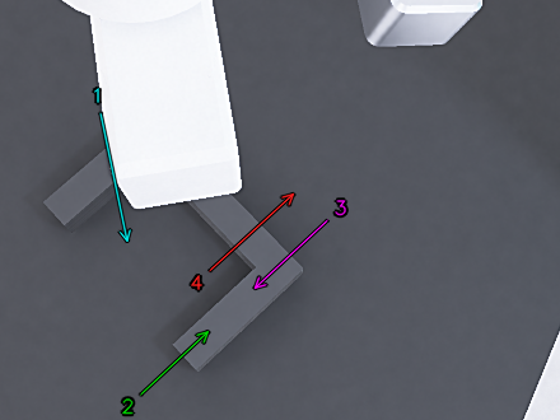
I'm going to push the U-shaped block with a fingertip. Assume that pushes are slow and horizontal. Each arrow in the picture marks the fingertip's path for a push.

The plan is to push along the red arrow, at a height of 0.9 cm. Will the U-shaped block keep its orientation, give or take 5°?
No.
